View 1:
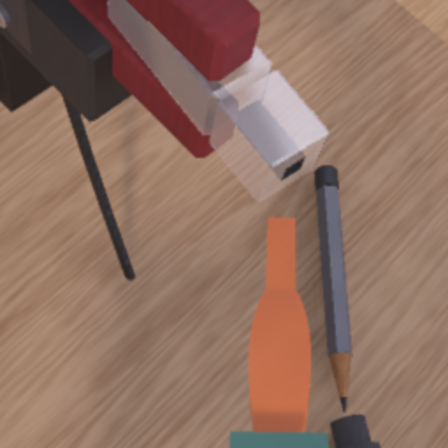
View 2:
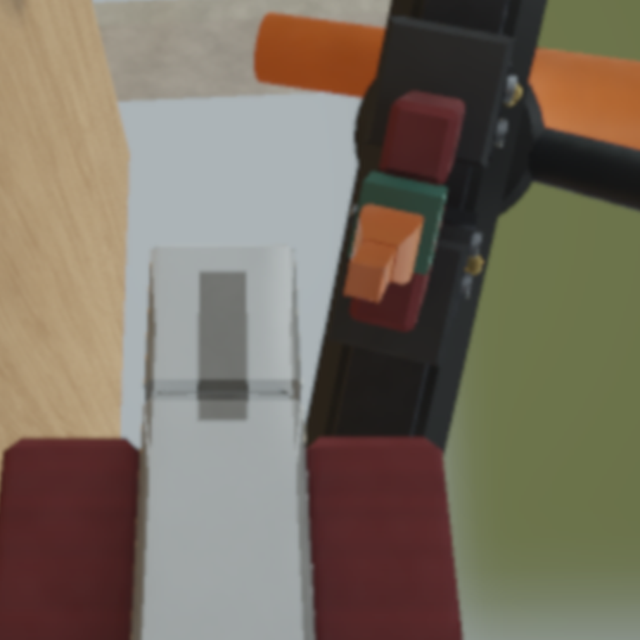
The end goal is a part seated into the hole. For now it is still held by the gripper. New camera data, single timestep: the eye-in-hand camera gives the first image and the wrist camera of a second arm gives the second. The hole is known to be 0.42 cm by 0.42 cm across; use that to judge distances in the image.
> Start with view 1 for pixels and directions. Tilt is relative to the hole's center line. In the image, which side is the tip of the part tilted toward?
Right
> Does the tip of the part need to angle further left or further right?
Further left
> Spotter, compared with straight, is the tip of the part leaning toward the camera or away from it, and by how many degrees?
Away from the camera, 34°
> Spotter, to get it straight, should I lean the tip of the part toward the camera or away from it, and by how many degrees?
Toward the camera, 34°
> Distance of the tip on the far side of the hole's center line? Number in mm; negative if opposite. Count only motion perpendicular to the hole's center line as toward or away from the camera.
-20.3
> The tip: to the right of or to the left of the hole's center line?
Left
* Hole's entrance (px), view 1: [293, 168]
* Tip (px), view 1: [281, 226]
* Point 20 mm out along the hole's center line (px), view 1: [369, 261]
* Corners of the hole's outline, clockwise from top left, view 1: [285, 168], [306, 156], [300, 169], [281, 181]
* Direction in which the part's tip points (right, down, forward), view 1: [0.02, -0.82, 0.57]
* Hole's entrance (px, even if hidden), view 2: [222, 285]
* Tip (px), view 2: [364, 282]
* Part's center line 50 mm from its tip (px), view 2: [404, 210]
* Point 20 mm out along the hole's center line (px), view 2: [222, 126]
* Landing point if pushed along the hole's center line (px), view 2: [373, 372]
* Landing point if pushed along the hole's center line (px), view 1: [232, 165]
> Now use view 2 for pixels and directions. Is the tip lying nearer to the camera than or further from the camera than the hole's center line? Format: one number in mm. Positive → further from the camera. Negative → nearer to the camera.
16.2
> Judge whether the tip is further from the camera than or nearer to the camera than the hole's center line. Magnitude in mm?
Further, 16.2 mm
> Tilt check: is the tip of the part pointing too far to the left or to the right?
left
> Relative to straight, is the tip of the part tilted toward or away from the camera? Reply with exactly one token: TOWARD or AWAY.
TOWARD
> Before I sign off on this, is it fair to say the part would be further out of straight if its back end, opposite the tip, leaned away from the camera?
Yes
